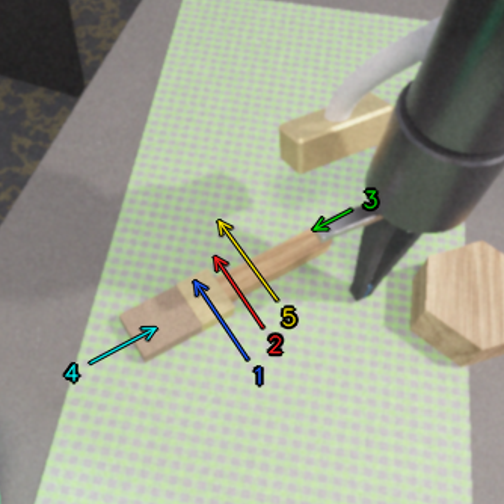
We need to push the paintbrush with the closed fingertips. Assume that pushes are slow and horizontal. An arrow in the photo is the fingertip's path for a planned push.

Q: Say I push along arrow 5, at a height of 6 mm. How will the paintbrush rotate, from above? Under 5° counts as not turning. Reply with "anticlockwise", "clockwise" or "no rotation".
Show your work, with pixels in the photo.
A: The push goes from (277, 300) to (219, 221).
In the photo, it goes mostly up.
The center of mass is at (220, 291).
The push's line passes right of the center of mass.
Pushing up, right of the center of mass, turns it counterclockwise.
Answer: anticlockwise
